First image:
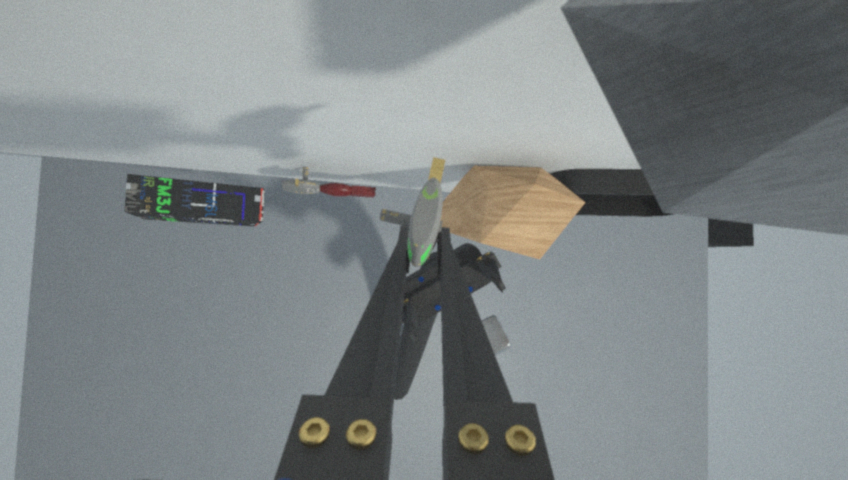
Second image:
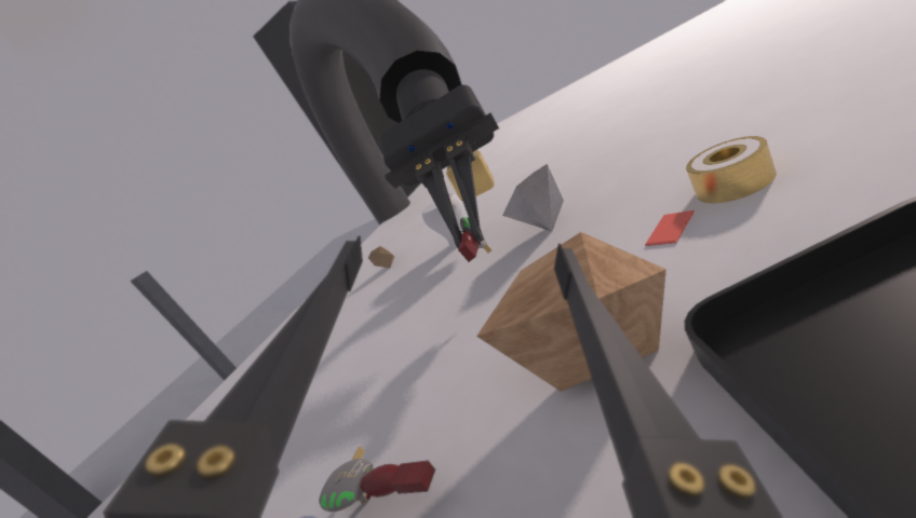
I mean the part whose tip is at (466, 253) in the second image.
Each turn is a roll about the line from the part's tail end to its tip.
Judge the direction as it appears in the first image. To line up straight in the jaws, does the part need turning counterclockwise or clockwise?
counterclockwise

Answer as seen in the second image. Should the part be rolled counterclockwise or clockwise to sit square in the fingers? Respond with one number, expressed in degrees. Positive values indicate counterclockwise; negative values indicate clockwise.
-11

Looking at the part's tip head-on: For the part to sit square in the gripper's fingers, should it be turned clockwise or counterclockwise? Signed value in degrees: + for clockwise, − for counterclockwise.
11

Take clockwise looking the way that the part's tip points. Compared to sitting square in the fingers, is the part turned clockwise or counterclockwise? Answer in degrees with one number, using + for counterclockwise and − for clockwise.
-11
